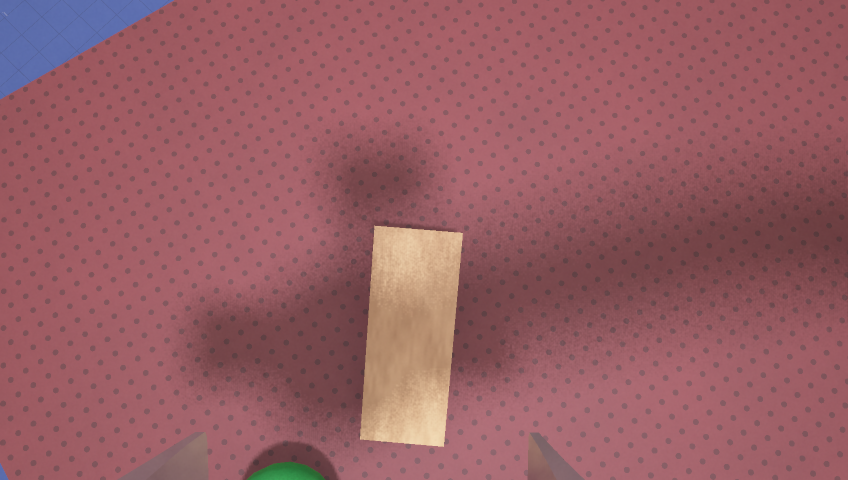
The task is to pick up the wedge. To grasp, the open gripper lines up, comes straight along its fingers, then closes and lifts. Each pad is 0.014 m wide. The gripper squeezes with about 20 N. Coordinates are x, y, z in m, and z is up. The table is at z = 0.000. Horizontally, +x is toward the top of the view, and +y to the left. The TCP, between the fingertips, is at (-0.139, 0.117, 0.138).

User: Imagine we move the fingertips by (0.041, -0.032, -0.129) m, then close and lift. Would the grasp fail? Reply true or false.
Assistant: true

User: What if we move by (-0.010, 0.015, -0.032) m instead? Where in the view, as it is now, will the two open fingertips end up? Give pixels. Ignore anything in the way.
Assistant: (194, 471) and (459, 472)

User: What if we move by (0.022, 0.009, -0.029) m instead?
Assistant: (215, 362) and (478, 363)
